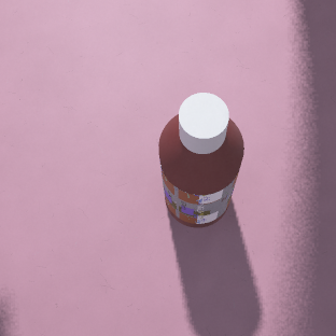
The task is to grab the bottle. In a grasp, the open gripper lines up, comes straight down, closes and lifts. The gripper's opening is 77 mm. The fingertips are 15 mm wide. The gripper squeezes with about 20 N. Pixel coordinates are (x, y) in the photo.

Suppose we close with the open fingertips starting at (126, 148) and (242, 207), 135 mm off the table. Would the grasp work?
No
